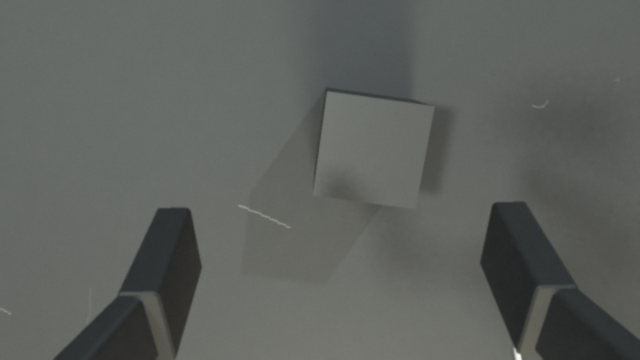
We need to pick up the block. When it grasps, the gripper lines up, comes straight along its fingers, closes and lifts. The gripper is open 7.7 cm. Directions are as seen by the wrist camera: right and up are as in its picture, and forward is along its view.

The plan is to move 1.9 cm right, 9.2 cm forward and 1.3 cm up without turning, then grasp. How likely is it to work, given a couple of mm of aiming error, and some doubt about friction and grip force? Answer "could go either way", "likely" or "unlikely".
unlikely

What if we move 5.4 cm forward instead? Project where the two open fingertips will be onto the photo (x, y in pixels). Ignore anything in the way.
(233, 221) and (436, 218)

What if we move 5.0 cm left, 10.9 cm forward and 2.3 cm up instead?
(151, 165) and (308, 162)

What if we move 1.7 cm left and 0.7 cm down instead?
(131, 266) and (419, 261)

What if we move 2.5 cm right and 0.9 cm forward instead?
(291, 235) and (560, 230)

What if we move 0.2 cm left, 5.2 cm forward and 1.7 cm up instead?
(226, 177) and (432, 173)

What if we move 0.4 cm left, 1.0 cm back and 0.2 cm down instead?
(172, 253) and (484, 248)

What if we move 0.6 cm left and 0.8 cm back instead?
(164, 243) and (472, 238)

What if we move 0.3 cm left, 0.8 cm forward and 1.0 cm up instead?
(193, 200) and (463, 195)
